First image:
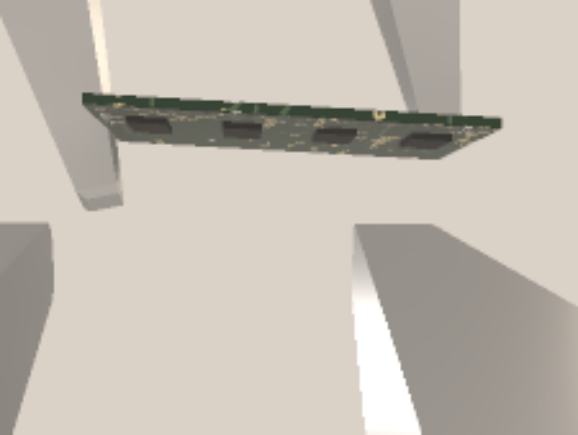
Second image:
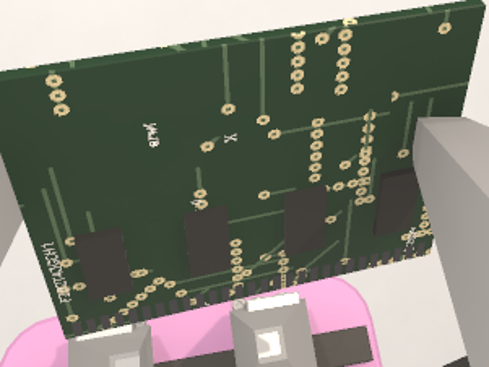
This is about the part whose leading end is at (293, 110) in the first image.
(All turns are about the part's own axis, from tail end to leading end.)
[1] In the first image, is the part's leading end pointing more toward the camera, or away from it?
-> toward
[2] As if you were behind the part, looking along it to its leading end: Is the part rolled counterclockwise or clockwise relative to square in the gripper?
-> counterclockwise
